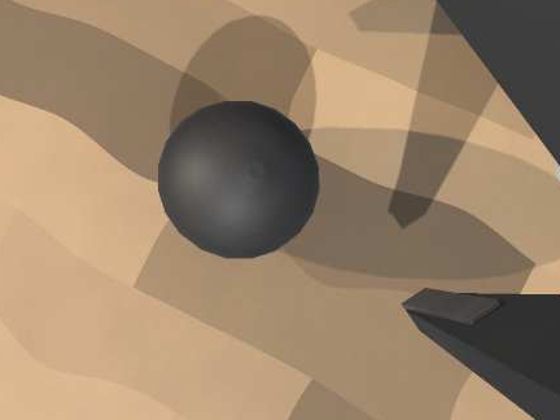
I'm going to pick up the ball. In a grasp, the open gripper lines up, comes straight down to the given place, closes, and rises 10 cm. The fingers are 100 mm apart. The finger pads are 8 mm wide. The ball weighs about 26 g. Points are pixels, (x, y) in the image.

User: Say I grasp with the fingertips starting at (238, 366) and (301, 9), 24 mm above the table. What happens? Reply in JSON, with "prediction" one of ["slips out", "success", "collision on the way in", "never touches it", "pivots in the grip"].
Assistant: {"prediction": "success"}
